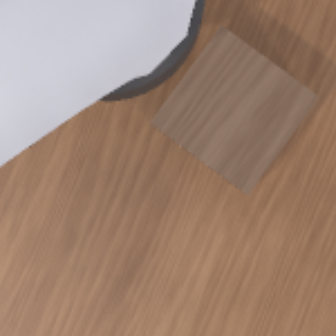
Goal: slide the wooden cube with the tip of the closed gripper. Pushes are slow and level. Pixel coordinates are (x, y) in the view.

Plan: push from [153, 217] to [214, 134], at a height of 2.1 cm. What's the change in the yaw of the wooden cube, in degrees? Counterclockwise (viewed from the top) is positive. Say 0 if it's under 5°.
0
